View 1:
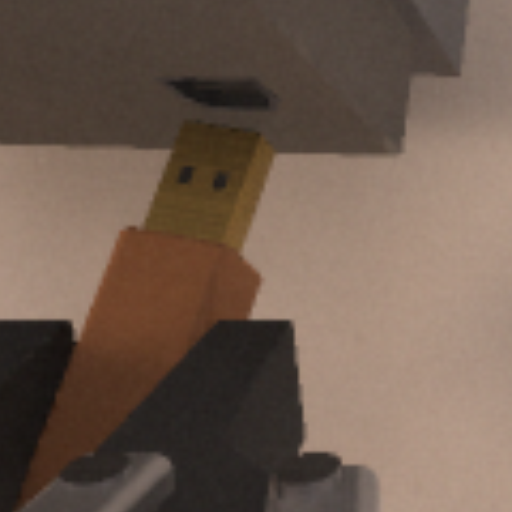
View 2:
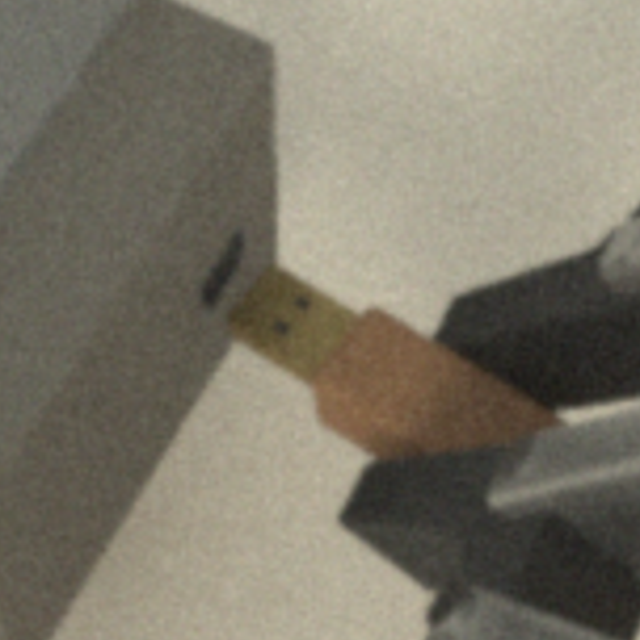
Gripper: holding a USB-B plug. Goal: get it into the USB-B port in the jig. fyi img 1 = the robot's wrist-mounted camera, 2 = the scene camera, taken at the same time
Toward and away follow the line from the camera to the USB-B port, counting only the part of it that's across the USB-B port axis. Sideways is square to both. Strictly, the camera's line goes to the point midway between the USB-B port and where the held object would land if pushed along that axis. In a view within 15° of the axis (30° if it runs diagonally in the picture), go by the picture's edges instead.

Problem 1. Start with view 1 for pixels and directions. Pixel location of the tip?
(235, 139)

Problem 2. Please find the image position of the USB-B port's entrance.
(224, 94)

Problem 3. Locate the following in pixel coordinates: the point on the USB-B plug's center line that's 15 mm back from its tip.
(184, 279)

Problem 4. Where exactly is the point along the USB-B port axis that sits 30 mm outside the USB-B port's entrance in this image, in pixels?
(174, 401)

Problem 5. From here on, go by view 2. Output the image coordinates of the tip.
(251, 305)

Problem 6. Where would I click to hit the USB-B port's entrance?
(223, 273)

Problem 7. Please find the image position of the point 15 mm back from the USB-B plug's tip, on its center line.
(367, 377)

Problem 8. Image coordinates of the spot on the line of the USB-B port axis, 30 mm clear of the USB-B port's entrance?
(484, 399)

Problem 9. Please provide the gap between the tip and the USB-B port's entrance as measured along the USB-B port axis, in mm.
3.3

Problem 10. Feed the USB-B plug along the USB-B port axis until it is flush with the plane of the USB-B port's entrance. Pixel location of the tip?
(224, 291)

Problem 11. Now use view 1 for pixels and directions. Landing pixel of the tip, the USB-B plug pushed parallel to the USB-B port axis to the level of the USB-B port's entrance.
(240, 109)

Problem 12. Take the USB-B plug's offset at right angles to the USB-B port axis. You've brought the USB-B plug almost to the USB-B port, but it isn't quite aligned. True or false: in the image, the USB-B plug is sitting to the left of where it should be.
False

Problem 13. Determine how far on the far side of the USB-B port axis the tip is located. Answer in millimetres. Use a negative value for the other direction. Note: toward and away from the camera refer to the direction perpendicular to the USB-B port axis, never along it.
4.0

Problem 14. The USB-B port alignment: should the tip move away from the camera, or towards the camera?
Towards

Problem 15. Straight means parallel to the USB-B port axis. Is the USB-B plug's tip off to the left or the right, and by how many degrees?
The right, 10°

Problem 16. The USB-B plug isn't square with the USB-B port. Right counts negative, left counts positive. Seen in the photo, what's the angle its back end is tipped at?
10°

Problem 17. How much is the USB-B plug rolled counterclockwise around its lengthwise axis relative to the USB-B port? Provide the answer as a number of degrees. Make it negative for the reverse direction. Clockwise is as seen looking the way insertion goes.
0

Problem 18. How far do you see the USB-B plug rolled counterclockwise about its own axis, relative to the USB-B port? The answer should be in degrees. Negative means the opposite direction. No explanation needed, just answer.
0

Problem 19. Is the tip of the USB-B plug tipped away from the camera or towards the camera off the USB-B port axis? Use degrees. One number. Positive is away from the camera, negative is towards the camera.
2

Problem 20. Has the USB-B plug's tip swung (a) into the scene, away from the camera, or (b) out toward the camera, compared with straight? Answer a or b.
a
